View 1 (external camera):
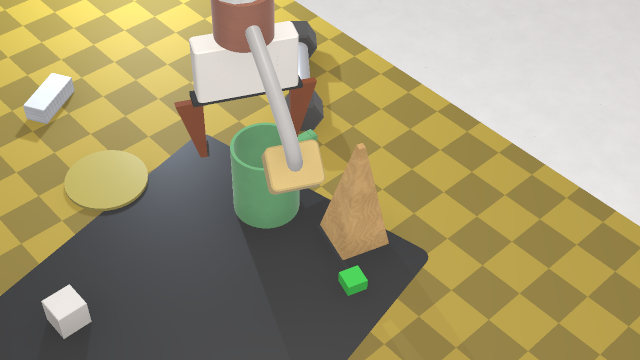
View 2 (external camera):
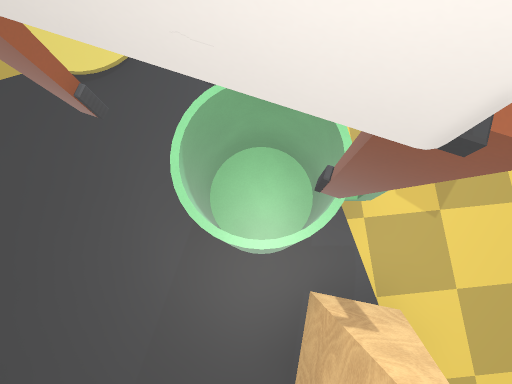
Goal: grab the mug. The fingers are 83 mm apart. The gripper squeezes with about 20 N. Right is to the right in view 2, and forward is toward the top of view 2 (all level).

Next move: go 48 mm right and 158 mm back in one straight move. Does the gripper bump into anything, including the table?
Yes.
